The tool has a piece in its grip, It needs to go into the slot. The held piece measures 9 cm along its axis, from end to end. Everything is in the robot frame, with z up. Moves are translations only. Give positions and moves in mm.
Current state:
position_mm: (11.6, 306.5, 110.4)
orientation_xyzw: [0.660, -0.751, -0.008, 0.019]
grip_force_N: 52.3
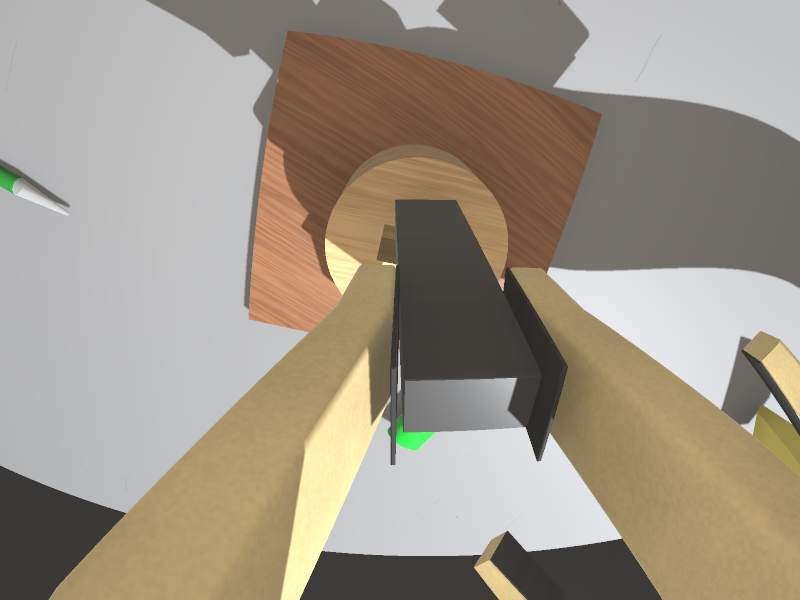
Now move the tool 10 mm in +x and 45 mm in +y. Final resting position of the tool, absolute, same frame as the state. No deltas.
(21.6, 351.5, 110.4)
